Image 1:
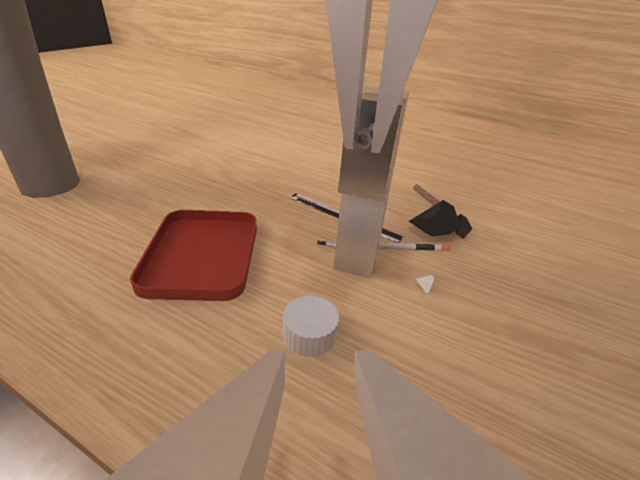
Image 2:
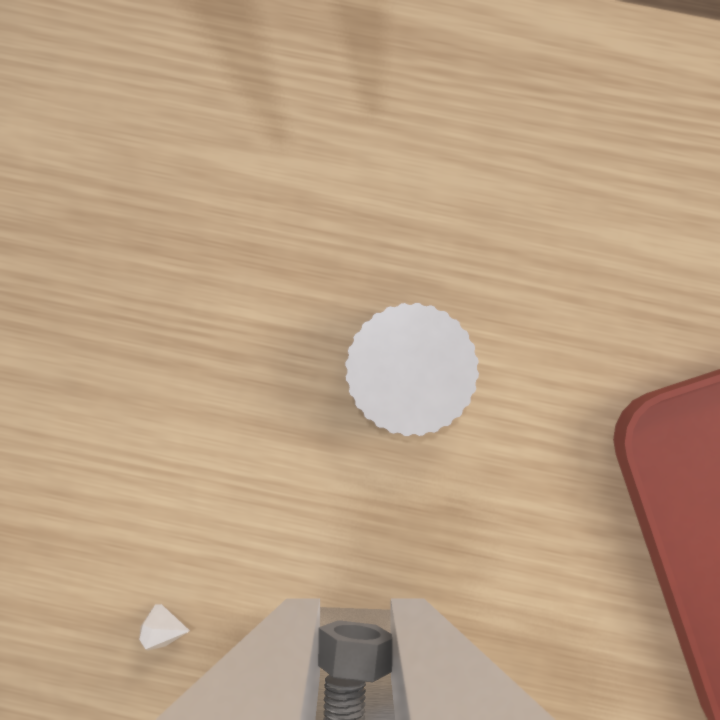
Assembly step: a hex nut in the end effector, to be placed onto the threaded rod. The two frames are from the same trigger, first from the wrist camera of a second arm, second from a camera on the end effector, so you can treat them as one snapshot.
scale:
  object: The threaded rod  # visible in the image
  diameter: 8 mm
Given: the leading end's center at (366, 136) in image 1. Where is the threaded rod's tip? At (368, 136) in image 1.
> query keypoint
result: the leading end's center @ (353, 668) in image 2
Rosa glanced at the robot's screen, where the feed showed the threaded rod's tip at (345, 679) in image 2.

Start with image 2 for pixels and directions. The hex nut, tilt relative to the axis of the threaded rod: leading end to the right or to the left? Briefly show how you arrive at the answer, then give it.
Leading end at (353, 668)
10 mm back along its center line: (359, 614)
If it were straight, that would be at (354, 615)
The difference has a component of 4.7 px to the right
At about 5.32 px/mm, that's 4.7 / 5.32 = 0.9 mm
Its rear end leans asin(0.9 / 10) = 5° that way, so its leading end points to the left
Answer: left

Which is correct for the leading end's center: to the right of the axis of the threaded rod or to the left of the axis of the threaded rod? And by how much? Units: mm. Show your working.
Leading end at (353, 668), threaded rod at (345, 679)
Gap along the axis ≈ 2.0 mm
Pushed straight on, it lands at (352, 679)
Its miss has a component of 7.6 px to the right
Scale that way ≈ 5.33 px/mm
Offset = 7.6 / 5.33 = 1.4 mm
Answer: right, 1.4 mm

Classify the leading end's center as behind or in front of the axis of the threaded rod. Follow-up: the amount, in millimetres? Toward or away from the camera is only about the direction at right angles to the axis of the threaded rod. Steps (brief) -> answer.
Image 2: leading end at (353, 668), threaded rod at (345, 679)
Image 1: leading end at (366, 136), threaded rod at (368, 136)
Let g be the gap along the axis, d the offset away from image 2's camera, and s the offset to the right in image 2
s ≈ 1.4 mm
In image 2 it looks 1.9 mm out along the axis: 0.93 g + 0.36 d = 1.9
In image 1 it looks 1.2 mm out along the axis: 0.38 g + 0.83 d + 0.41 s = 1.2
Solving: g = 2.1 mm, d = -0.2 mm
Answer: in front, 0.2 mm
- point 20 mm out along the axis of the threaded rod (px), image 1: (362, 145)
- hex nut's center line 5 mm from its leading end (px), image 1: (364, 139)
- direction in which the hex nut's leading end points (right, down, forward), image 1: [0.40, -0.55, 0.73]
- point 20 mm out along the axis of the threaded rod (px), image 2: (348, 572)
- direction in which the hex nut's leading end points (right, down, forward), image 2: [-0.12, 0.99, -0.05]
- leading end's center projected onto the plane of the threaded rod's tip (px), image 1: (366, 135)
